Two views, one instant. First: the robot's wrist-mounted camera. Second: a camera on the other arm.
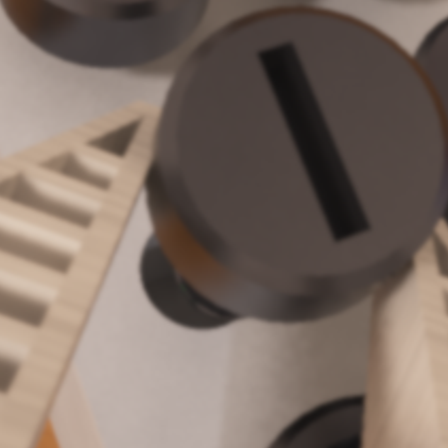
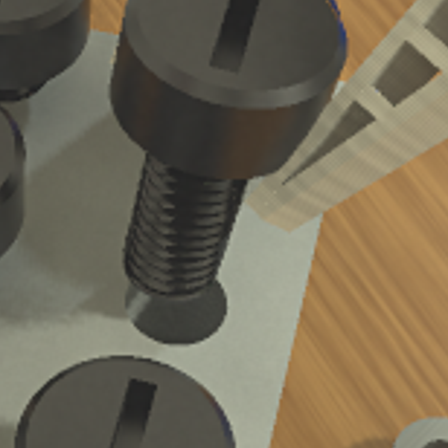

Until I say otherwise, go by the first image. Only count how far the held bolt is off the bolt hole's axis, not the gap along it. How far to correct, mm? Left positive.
4.1 mm

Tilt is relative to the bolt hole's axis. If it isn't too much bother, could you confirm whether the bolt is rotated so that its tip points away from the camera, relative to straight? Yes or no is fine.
Yes

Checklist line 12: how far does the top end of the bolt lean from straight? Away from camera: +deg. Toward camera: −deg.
-7°
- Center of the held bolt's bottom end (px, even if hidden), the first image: (232, 261)
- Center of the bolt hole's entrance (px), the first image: (202, 268)
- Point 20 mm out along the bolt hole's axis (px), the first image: (221, 222)
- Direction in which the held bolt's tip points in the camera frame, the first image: [-0.24, 0.44, 0.87]
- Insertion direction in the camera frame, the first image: [-0.25, 0.55, 0.80]
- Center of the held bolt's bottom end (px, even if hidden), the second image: (169, 267)
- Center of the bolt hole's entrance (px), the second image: (176, 302)
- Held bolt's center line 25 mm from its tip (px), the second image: (193, 181)
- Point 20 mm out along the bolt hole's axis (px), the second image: (186, 245)
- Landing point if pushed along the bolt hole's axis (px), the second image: (165, 288)
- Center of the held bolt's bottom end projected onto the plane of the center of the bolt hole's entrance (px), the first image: (224, 278)
